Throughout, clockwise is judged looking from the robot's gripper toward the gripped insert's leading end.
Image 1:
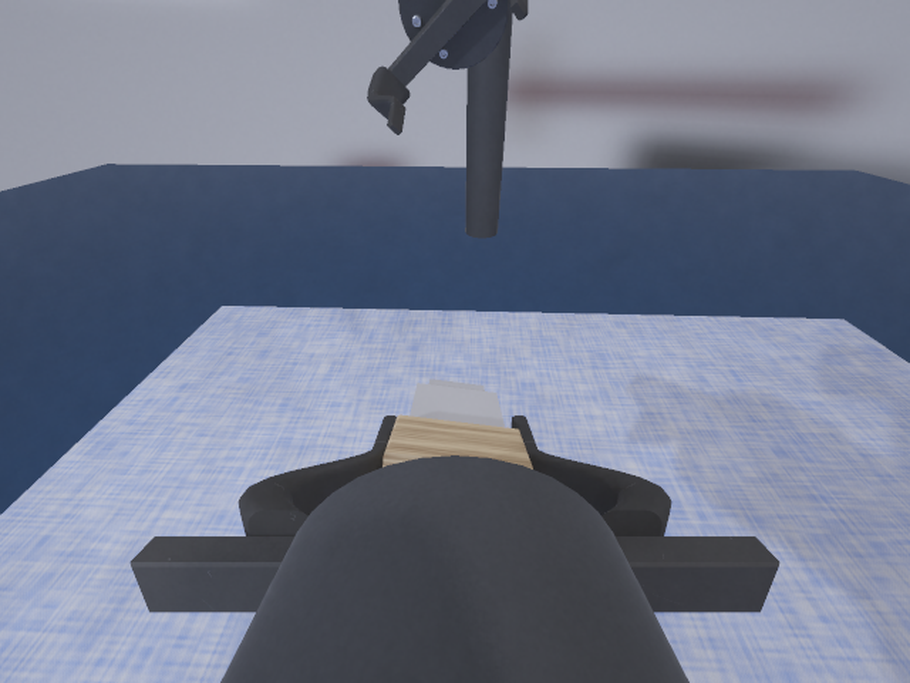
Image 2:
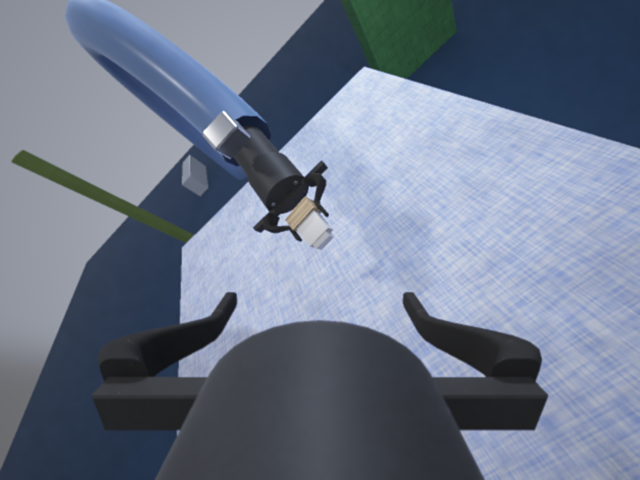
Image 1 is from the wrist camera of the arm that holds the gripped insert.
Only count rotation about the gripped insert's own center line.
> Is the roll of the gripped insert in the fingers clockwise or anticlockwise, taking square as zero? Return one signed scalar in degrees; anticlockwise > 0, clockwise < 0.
-8
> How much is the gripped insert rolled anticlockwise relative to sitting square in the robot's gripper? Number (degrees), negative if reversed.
-8
